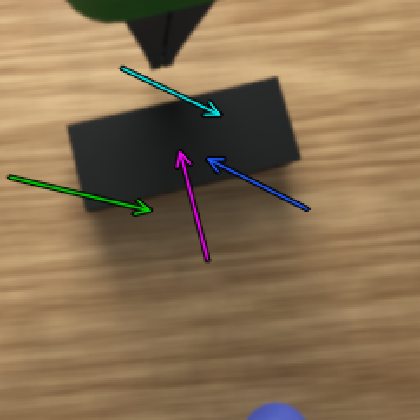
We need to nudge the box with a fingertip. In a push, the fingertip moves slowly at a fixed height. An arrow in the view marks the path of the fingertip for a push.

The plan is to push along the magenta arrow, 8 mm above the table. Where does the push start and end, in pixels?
From (207, 259) to (180, 152)

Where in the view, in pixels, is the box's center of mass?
(180, 146)

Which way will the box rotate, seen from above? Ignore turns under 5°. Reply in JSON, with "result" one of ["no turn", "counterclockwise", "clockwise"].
{"result": "no turn"}
